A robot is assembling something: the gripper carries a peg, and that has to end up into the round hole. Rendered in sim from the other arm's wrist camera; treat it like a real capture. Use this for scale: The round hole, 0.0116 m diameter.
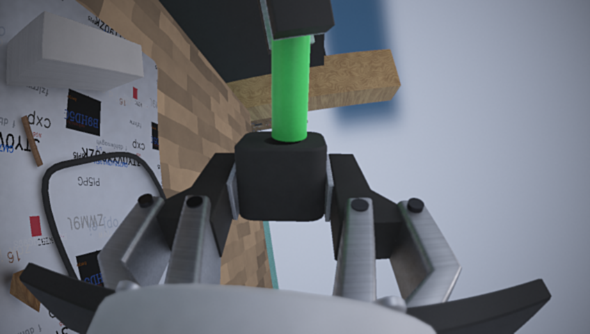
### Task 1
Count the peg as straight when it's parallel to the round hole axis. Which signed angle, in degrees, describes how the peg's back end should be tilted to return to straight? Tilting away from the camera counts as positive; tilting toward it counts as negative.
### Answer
+7°
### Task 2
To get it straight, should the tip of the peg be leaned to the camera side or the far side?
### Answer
Lean it 7° to the camera side.
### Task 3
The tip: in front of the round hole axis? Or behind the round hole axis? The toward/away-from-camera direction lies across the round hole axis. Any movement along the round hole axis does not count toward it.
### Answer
Behind
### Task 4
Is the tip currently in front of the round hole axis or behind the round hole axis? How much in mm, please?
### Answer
Behind, 3 mm
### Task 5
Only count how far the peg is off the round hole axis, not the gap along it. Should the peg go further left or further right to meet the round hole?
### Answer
left
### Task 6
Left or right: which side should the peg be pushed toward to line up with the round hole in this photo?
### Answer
left
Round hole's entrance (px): (282, 140)
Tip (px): (289, 135)
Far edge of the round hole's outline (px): (282, 136)
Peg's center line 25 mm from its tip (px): (290, 57)
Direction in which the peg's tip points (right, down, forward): [-0.02, 0.90, 0.44]
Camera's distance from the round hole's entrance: 8.5 cm
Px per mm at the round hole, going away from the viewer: 0.8
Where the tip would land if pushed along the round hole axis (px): (289, 137)
